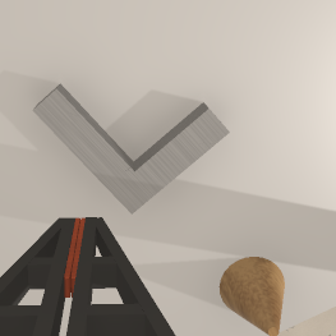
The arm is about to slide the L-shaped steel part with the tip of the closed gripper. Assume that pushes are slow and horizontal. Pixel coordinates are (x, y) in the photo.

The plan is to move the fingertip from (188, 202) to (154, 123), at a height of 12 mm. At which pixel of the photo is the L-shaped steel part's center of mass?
(129, 148)

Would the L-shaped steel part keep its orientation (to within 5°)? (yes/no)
no
